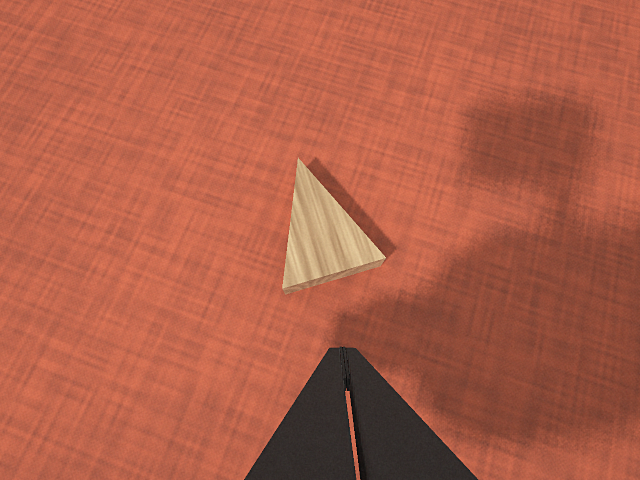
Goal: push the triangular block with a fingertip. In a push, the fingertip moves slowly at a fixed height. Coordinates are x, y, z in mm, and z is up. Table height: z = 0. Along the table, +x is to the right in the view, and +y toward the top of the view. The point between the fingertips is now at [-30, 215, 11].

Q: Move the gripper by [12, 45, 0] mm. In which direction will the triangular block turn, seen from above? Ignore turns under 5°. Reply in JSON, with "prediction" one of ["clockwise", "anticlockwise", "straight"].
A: {"prediction": "anticlockwise"}

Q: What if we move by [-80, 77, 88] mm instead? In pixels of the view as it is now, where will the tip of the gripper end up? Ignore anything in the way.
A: [19, 2]

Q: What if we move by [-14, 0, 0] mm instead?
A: [307, 351]

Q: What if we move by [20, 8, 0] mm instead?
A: [390, 330]

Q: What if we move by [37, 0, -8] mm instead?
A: [429, 352]
